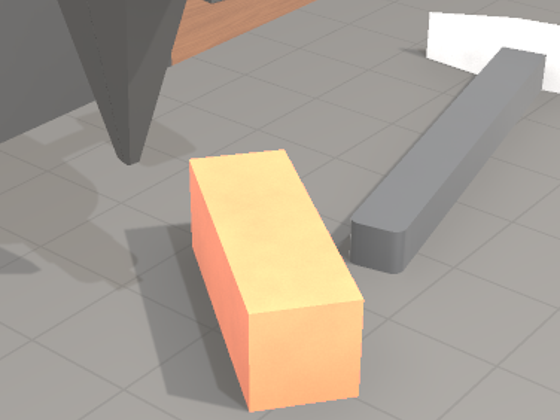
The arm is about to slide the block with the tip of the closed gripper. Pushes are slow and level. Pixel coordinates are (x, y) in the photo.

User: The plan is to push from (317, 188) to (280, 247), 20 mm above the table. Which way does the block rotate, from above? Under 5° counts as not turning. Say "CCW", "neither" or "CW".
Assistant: CCW
